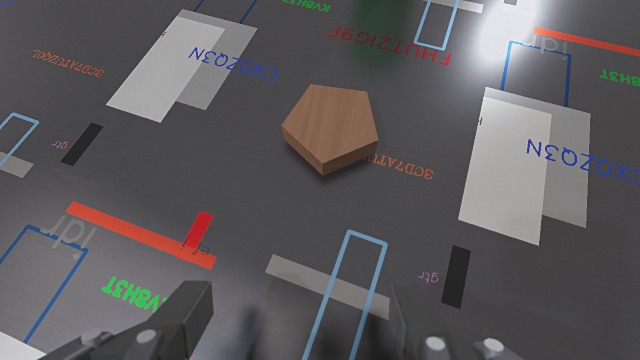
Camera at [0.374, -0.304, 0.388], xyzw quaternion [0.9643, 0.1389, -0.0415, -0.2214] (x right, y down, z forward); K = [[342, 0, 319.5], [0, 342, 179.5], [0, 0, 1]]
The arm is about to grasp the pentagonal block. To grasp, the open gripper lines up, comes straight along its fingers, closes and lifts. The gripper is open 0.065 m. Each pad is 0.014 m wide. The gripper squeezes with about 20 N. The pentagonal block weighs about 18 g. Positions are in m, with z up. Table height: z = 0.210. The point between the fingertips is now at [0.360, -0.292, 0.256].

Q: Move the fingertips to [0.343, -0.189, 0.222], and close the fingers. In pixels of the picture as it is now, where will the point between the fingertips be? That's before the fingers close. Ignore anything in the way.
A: [331, 121]

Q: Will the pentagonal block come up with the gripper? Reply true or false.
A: true
